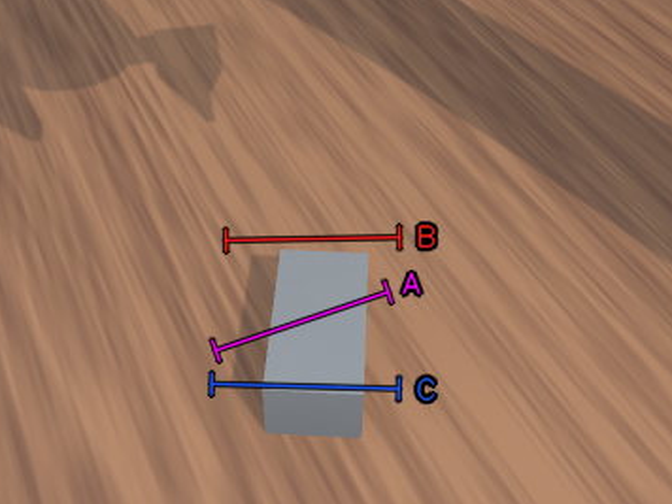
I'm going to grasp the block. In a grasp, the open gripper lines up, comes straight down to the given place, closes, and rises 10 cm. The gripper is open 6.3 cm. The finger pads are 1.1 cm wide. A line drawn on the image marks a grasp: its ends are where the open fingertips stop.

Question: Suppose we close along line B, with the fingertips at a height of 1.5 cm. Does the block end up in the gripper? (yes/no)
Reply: no
